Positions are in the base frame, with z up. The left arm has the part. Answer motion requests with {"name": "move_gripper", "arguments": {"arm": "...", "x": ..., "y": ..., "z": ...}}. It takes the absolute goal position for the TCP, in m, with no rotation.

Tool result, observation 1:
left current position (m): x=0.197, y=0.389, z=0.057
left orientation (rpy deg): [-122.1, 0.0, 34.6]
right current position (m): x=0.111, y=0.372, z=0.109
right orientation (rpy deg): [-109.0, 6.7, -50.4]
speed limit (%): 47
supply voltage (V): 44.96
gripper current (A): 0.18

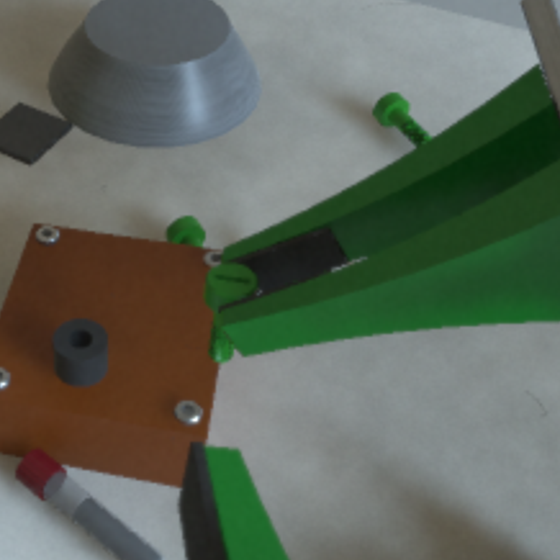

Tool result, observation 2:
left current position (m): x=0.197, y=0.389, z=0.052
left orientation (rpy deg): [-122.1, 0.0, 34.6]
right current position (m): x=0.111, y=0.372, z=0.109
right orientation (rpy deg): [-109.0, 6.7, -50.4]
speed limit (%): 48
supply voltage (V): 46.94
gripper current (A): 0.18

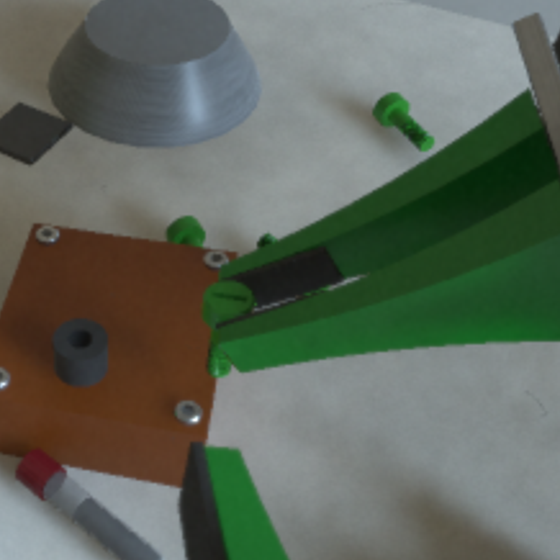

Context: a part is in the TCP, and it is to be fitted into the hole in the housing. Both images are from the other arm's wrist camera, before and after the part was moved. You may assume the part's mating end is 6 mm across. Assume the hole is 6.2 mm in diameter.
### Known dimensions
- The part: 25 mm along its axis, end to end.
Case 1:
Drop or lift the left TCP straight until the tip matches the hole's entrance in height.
{"name": "move_gripper", "arguments": {"arm": "left", "x": 0.197, "y": 0.389, "z": 0.052}}
